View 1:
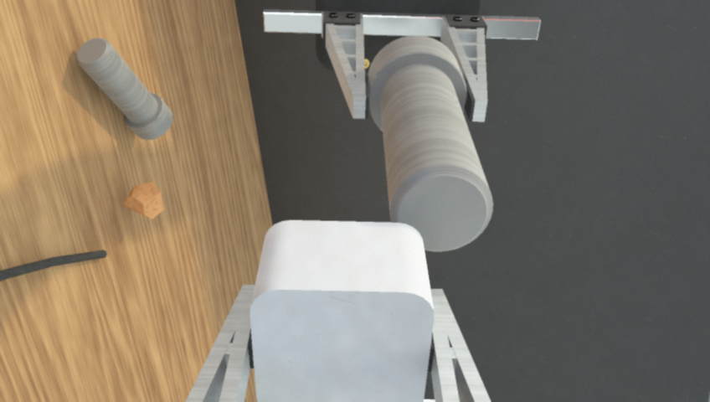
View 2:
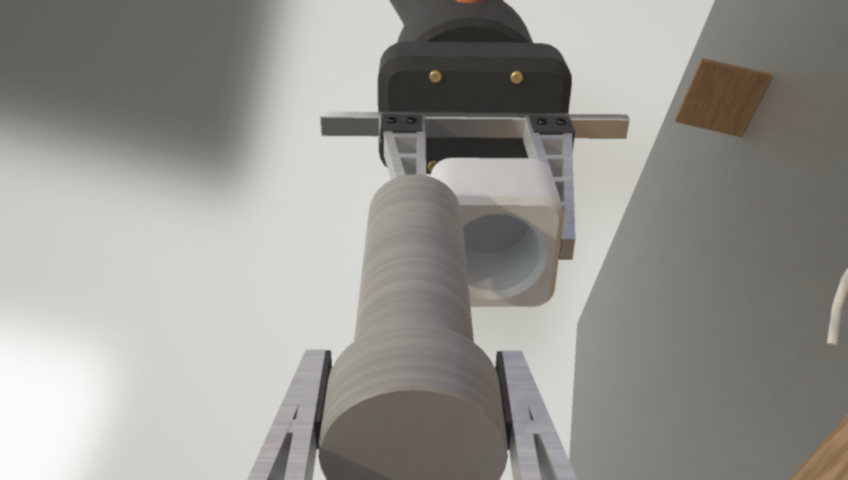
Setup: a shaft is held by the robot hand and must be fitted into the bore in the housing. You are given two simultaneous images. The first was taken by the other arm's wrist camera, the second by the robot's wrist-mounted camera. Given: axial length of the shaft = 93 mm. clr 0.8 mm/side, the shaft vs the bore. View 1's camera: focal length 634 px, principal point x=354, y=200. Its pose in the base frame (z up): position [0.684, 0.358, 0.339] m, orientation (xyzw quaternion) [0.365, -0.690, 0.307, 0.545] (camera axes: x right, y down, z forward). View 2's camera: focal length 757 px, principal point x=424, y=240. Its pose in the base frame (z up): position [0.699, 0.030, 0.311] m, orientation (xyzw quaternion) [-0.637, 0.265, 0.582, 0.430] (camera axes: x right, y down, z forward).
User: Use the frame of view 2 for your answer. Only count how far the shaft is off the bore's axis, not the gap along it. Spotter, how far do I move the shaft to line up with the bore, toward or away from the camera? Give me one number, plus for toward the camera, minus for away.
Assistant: -21.0 mm
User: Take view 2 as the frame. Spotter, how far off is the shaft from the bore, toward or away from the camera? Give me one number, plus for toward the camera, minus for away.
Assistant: +21.0 mm
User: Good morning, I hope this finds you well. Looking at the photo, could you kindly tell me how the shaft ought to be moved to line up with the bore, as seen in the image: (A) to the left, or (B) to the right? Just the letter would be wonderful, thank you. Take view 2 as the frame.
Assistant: B
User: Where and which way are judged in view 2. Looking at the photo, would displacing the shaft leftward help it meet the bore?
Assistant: No
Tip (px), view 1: x=442, y=214
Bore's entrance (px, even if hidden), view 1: x=343, y=280
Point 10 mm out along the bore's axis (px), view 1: x=344, y=257
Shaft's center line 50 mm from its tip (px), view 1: x=424, y=129
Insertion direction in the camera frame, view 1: [0.00, 0.53, -0.85]
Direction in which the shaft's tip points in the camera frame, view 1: [0.00, 0.53, -0.85]
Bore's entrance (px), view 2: x=495, y=257
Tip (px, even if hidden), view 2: x=414, y=212
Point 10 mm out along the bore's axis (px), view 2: x=498, y=275
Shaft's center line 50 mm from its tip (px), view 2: x=414, y=317
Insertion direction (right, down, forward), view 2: [-0.01, -0.52, 0.85]
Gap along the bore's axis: 5.0 mm
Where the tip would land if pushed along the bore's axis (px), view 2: x=415, y=204
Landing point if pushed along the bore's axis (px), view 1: x=444, y=225
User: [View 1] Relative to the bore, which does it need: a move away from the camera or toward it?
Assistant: away
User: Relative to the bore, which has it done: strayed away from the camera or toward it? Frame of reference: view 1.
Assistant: toward
